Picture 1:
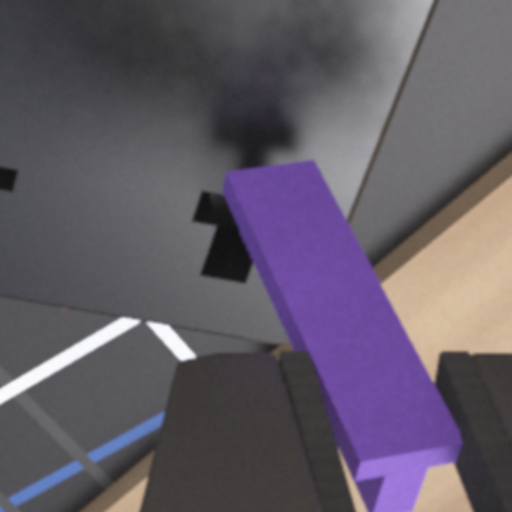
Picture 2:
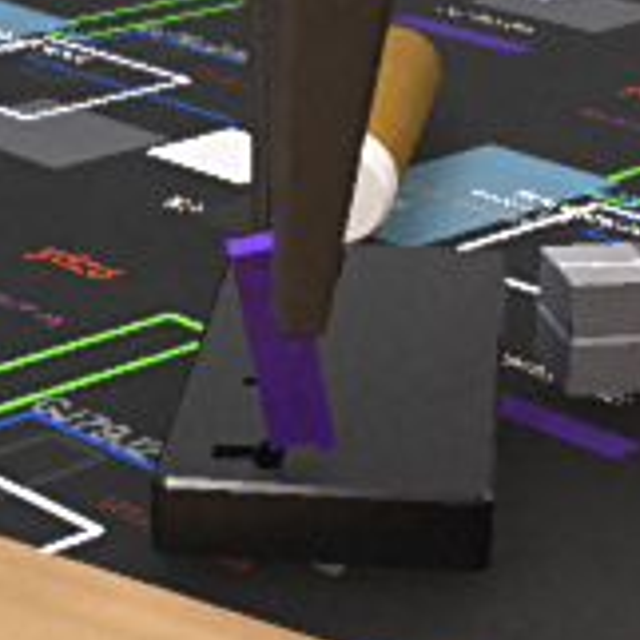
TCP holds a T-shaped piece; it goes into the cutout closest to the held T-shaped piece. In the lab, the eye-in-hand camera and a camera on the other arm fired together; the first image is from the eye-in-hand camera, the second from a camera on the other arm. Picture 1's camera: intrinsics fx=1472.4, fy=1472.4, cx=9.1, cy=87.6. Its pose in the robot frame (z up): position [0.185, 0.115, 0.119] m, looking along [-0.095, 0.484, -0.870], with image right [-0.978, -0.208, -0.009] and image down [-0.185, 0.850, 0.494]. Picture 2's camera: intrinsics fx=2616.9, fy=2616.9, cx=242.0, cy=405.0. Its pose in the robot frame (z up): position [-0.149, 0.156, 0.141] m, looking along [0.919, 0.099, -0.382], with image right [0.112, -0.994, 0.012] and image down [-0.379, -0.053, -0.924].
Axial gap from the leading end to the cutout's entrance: 2.7 mm
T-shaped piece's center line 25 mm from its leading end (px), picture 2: [267, 271]
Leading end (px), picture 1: [263, 198]
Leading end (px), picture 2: [300, 436]
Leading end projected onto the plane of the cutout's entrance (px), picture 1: [259, 181]

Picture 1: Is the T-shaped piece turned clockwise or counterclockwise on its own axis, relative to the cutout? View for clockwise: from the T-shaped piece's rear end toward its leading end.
Counterclockwise
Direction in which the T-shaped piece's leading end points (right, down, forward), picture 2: [0.17, 0.79, 0.59]
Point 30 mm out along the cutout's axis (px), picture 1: [288, 481]
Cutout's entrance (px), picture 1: [236, 240]
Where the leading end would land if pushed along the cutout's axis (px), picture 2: [300, 456]
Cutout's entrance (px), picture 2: [248, 452]
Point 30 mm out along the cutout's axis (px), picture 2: [251, 225]

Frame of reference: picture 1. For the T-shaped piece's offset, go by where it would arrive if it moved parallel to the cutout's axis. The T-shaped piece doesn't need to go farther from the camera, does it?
Yes, it does.

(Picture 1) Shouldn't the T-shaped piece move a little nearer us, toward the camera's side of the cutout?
No

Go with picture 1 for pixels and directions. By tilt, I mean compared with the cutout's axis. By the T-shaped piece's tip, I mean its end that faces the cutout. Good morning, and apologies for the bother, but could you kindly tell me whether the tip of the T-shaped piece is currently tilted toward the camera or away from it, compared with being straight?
Toward
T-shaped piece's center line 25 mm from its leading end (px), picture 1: [378, 435]

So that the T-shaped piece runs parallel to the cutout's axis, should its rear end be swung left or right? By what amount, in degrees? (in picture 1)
Left, 9°

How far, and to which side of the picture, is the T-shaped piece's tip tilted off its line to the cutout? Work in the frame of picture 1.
9° to the left
